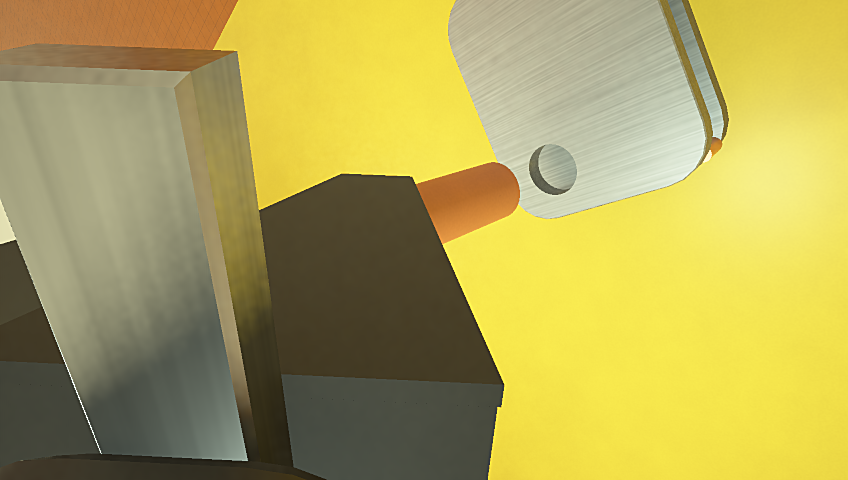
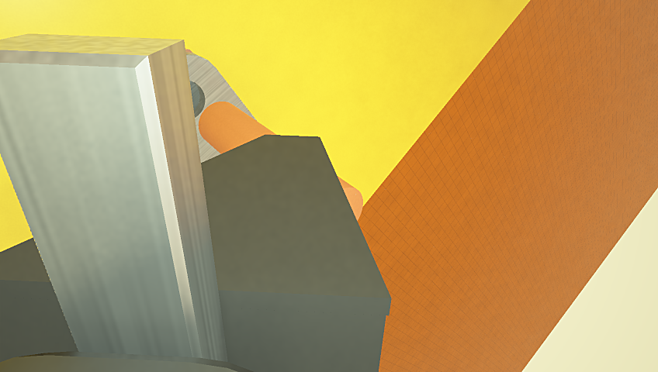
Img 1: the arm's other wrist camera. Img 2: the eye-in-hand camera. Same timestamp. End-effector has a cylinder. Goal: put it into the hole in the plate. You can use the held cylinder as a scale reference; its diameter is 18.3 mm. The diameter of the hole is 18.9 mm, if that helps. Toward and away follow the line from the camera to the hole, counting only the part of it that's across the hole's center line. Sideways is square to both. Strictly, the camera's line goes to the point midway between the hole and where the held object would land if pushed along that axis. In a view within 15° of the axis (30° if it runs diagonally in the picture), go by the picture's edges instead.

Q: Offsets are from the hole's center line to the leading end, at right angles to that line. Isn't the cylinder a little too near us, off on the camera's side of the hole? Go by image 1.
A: No
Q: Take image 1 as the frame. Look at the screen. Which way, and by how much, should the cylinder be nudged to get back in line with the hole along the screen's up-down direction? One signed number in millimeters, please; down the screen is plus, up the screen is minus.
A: +3.1 mm
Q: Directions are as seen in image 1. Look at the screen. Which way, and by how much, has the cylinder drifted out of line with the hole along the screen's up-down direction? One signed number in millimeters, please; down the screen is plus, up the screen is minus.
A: -3.1 mm
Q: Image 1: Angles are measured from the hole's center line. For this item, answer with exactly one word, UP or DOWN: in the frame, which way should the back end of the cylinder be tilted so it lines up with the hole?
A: DOWN
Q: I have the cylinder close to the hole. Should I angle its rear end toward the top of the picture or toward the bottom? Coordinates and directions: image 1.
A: Bottom
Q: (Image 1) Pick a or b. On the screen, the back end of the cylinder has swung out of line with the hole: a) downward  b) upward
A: b
